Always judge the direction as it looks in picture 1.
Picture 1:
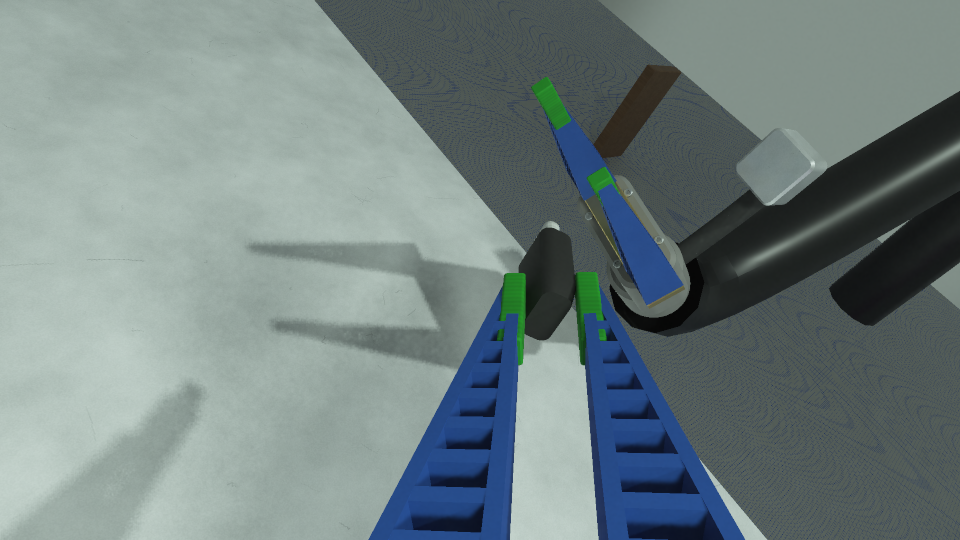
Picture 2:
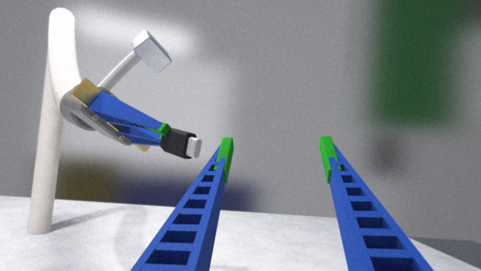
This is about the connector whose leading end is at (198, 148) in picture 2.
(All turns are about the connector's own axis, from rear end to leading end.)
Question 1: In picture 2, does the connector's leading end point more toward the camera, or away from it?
Toward

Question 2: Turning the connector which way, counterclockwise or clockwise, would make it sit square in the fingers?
Counterclockwise
